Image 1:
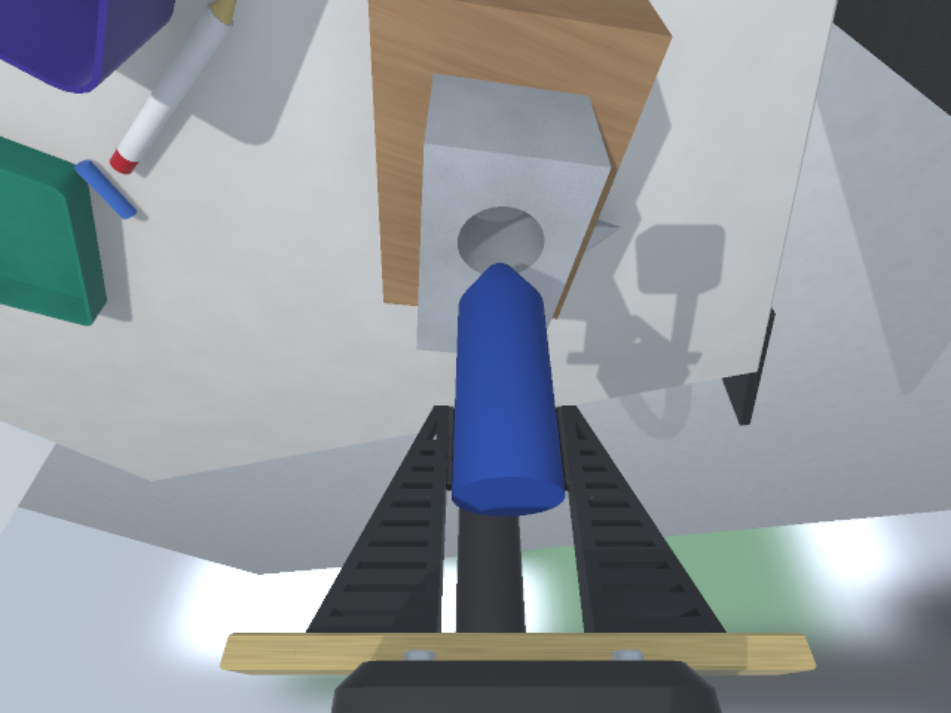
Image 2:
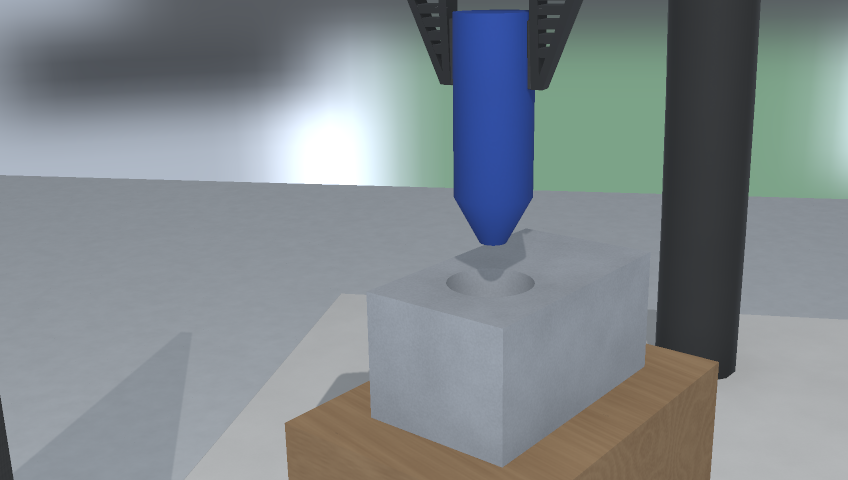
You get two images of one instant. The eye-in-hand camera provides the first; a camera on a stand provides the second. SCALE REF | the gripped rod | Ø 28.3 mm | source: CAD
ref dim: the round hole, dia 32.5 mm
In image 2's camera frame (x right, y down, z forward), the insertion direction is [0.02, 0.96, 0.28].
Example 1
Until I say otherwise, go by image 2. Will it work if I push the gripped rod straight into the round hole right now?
Yes. It's lined up and straight, so slide it straight in.
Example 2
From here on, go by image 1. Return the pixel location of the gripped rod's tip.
(499, 273)
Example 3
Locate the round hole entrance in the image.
(500, 244)
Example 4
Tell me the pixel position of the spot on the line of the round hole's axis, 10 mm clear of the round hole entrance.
(501, 262)
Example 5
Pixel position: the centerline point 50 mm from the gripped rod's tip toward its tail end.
(504, 393)
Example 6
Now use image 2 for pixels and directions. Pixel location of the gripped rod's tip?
(493, 241)
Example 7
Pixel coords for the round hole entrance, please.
(490, 282)
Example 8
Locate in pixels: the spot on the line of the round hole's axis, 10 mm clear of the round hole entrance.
(490, 256)
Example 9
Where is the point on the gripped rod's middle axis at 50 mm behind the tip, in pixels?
(493, 103)
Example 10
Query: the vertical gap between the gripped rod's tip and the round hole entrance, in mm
15 mm
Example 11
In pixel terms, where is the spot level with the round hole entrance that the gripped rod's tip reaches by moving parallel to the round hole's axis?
(492, 282)
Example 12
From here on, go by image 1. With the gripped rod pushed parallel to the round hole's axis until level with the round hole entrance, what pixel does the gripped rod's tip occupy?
(498, 245)
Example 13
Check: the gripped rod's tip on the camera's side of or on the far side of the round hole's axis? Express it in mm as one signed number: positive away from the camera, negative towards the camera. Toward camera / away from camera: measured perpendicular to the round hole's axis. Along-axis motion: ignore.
0
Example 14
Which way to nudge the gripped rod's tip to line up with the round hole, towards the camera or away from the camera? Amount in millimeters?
0 mm
